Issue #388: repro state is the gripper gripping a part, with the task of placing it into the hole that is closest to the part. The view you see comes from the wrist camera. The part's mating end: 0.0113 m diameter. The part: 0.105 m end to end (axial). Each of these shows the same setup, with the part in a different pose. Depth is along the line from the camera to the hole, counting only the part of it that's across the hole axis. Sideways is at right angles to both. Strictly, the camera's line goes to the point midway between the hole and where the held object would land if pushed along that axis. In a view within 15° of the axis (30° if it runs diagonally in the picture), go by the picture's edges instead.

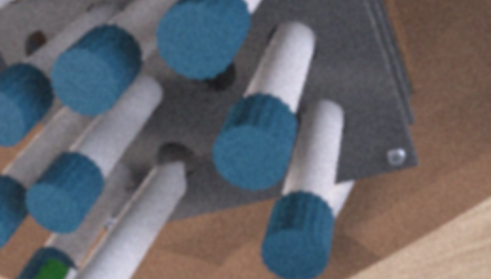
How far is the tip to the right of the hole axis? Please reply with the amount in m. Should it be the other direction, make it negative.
0.002
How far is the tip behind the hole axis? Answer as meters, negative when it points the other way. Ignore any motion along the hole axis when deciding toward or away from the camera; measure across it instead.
0.000
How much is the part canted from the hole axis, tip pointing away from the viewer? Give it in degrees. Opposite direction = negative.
1
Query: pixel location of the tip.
(179, 165)

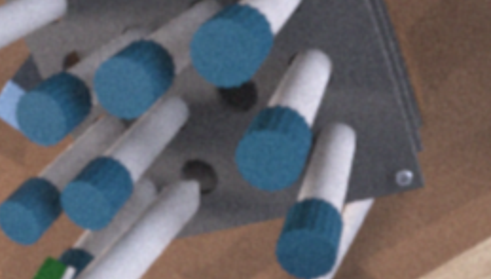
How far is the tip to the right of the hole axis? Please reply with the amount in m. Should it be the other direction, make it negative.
0.000
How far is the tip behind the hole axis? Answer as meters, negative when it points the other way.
-0.005
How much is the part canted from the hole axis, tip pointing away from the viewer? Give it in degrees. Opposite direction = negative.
1
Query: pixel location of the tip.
(194, 184)

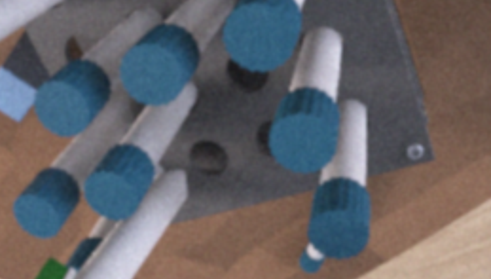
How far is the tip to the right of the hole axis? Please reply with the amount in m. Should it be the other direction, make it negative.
-0.006
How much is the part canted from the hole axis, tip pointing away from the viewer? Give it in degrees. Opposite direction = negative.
1
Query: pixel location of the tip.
(180, 173)

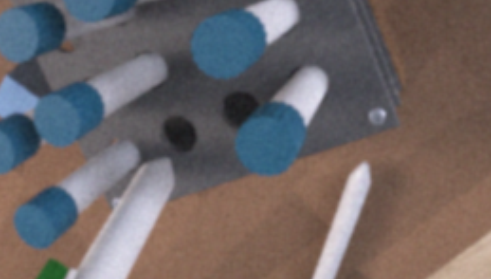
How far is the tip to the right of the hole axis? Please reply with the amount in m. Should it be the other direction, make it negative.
0.003
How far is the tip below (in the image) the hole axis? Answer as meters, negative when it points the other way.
0.002
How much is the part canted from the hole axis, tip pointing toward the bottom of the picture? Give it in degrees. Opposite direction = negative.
-9
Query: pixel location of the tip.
(166, 161)
